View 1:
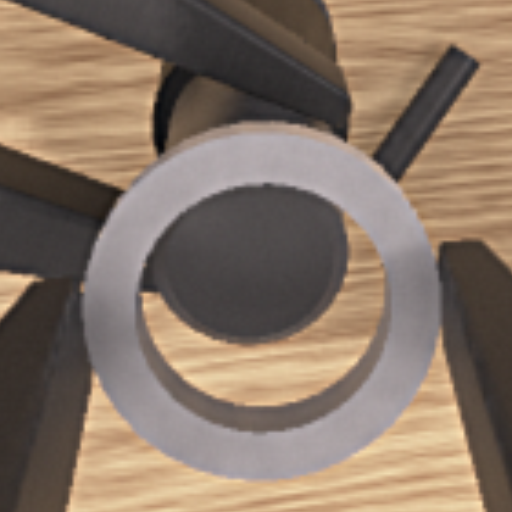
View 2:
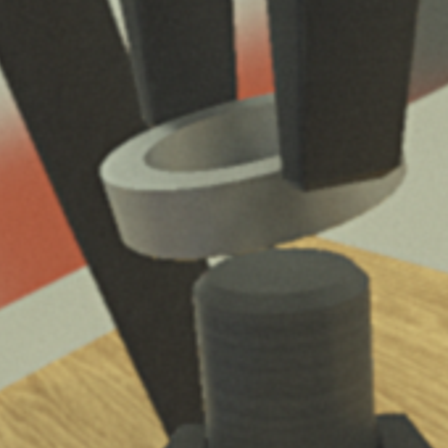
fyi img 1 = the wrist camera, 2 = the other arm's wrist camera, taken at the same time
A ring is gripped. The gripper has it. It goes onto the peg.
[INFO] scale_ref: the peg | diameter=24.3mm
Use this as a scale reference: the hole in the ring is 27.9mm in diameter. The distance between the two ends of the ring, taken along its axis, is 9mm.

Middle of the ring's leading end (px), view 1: [264, 289]
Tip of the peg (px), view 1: [249, 262]
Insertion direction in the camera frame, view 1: [-0.10, -0.31, 0.94]
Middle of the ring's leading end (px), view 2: [264, 197]
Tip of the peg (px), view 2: [281, 269]
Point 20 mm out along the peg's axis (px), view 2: [271, 122]
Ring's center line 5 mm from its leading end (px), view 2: [255, 162]
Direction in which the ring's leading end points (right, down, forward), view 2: [0.20, 0.88, 0.43]
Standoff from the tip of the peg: 0.98 cm
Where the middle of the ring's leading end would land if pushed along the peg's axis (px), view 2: [269, 267]
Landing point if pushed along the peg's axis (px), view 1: [263, 254]

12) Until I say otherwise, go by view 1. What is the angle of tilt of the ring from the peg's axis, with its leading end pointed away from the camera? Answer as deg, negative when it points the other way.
+11

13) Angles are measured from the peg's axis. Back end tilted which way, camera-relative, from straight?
Toward the camera.

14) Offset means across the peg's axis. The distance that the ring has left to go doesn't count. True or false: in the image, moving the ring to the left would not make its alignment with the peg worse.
True

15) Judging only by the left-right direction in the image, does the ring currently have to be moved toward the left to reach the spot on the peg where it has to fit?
Yes

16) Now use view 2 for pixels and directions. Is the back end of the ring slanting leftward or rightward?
It slants leftward.

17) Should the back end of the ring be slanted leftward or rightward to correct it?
It should be slanted rightward.

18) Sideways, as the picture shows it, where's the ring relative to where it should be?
Too far left

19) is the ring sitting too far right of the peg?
no
